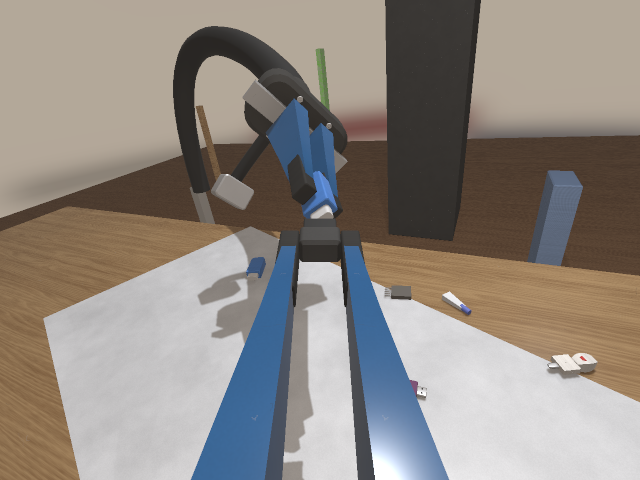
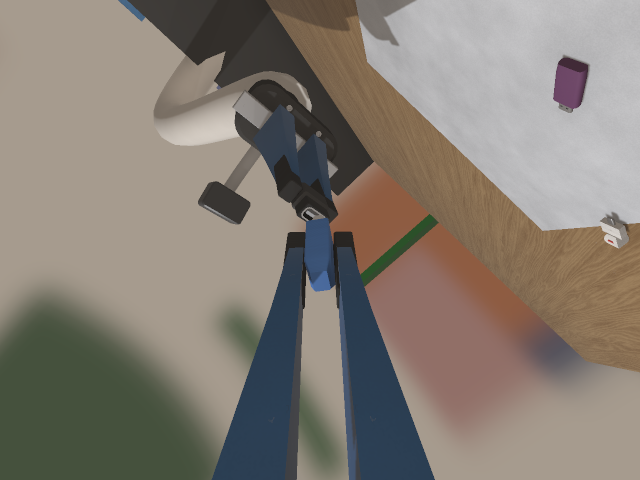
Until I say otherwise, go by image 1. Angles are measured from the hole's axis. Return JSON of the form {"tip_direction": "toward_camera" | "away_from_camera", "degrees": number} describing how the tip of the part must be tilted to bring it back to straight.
{"tip_direction": "toward_camera", "degrees": 5}

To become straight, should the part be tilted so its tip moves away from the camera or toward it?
It should be tilted so its tip moves toward the camera.

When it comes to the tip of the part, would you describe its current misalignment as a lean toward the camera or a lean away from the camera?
Away

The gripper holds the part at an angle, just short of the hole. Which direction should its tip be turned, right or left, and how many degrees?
Left, 9 degrees

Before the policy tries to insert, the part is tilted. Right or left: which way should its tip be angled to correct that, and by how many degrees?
Left, 9 degrees

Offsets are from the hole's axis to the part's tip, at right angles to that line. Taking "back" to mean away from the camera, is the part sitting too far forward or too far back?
too far back

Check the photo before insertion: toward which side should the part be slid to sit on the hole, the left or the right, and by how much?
The left, 1.6 mm
